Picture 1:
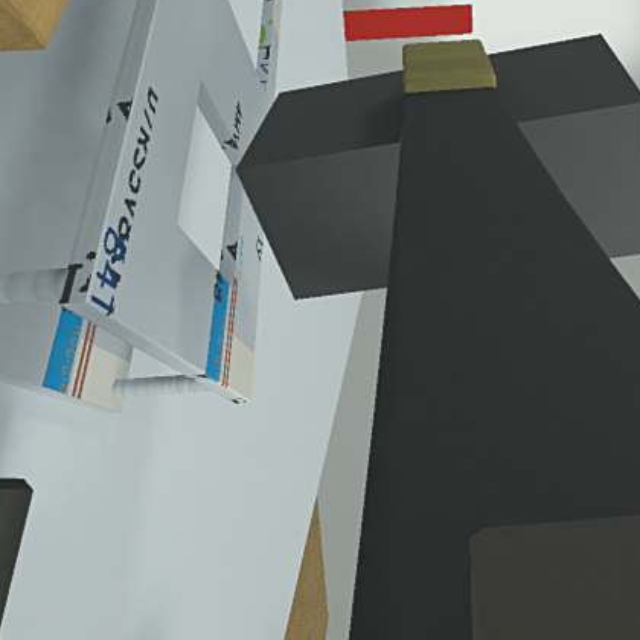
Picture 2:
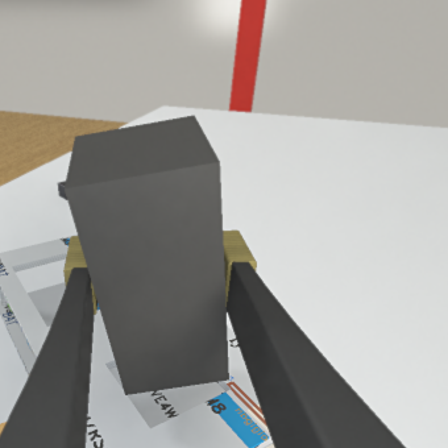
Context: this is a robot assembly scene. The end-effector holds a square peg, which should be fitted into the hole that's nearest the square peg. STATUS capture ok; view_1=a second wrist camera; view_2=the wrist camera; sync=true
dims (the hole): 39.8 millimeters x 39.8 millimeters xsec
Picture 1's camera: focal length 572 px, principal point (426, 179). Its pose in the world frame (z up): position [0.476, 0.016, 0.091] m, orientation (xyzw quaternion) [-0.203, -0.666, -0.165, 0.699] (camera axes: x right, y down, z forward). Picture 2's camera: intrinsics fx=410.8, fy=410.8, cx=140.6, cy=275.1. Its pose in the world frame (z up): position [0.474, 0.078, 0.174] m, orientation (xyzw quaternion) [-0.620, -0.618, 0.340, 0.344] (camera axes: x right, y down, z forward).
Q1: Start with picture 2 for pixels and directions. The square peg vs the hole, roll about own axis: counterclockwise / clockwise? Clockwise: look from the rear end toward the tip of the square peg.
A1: clockwise

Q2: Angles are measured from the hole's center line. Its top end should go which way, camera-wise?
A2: Away from the camera.

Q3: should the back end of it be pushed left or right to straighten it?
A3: right

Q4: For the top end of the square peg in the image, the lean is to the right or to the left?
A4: left
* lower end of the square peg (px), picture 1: (286, 192)
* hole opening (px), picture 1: (217, 188)
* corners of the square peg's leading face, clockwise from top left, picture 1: (279, 92), (322, 207), (294, 300), (235, 169)
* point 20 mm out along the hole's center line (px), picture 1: (295, 183)
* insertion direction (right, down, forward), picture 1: [-1.00, 0.06, -0.03]
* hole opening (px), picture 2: (166, 375)
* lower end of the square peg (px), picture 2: (170, 348)
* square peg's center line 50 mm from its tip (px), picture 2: (154, 247)
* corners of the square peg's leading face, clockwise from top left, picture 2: (122, 322), (209, 309), (229, 380), (125, 395)
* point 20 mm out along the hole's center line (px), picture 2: (167, 341)
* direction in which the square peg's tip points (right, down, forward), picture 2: [0.16, 0.78, 0.60]
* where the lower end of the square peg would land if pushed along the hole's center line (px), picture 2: (169, 379)
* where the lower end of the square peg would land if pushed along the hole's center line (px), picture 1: (216, 196)

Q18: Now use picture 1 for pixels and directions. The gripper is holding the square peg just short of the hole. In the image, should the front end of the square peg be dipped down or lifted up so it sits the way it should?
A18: up

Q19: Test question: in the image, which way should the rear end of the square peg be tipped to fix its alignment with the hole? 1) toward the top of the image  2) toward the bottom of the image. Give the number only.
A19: 2

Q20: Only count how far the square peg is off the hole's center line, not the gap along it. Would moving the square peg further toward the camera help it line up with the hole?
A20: No
